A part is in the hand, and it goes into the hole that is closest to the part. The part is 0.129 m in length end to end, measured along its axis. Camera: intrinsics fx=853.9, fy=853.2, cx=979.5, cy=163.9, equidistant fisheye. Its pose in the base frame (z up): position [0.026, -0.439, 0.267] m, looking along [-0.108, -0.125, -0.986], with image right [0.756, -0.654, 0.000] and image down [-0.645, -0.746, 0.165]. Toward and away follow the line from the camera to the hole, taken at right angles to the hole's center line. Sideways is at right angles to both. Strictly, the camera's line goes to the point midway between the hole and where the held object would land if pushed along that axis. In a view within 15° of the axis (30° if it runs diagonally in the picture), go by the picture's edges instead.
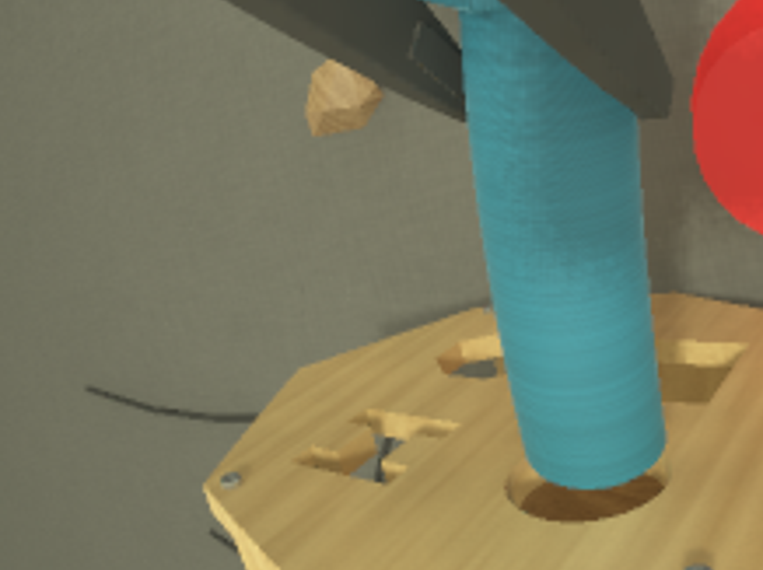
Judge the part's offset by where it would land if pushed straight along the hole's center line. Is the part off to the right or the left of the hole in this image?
The right
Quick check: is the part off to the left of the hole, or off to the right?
It's off to the right.
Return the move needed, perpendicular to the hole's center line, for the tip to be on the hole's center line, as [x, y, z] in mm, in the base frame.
[-1.8, 1.5, 1.8]
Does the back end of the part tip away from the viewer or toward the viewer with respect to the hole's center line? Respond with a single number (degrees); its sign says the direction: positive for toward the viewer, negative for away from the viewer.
11
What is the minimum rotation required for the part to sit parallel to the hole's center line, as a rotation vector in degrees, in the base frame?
[-7, 6, 5]
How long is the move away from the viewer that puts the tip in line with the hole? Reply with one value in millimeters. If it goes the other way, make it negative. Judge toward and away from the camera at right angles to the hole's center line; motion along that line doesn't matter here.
-0.4
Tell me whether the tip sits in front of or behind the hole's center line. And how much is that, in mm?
behind, 0.4 mm
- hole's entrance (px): [587, 476]
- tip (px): [596, 448]
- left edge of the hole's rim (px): [511, 486]
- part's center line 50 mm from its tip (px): [561, 220]
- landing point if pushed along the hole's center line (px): [601, 473]
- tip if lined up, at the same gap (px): [583, 451]
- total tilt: 11°
